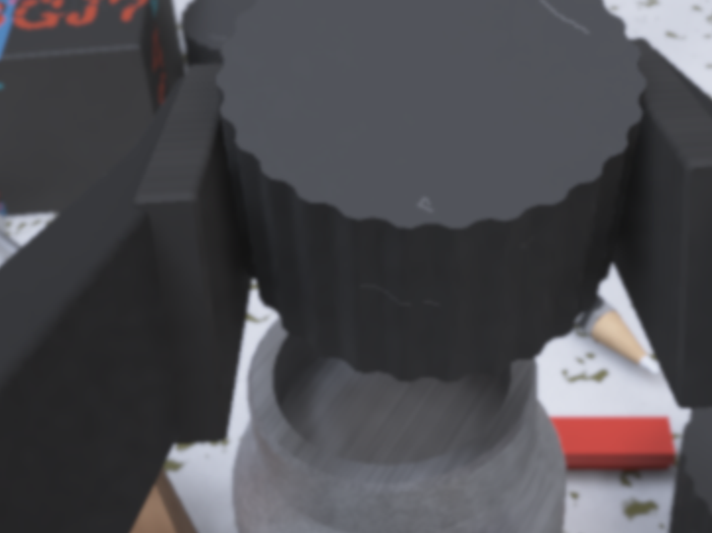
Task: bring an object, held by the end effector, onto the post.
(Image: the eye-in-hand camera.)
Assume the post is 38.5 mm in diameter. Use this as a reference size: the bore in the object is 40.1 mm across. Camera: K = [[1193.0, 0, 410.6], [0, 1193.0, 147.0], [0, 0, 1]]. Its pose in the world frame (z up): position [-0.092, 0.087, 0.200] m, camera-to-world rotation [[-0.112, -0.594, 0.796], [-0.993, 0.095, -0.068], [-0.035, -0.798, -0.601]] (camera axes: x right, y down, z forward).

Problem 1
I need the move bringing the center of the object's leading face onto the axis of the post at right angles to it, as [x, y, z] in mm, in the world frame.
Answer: [0.7, 5.3, 0.0]

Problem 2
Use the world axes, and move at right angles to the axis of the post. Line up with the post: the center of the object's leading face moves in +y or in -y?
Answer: +y

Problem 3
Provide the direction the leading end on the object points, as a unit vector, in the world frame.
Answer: [0.16, 0.02, -0.99]

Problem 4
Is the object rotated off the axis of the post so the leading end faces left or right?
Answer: Left

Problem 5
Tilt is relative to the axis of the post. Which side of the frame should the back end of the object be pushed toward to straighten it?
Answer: Left

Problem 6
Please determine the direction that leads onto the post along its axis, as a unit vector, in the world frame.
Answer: [0.00, 0.00, -1.00]

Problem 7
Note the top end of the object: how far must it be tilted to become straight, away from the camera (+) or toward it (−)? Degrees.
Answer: 9.2°

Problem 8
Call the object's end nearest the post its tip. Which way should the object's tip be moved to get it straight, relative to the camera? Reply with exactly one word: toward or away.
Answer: toward

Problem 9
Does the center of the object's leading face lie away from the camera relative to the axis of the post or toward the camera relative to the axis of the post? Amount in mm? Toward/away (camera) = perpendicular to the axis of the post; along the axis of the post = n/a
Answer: Toward, 0.3 mm

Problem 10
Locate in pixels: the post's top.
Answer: (391, 367)

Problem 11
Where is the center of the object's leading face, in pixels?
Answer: (427, 223)

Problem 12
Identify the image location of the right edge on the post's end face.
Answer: (531, 360)

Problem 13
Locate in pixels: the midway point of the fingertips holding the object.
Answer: (423, 152)

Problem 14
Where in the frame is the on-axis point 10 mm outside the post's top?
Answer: (388, 313)

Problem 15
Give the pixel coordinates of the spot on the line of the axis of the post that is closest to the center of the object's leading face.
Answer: (382, 224)

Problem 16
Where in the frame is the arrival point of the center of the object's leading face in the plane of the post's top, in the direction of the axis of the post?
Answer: (432, 367)
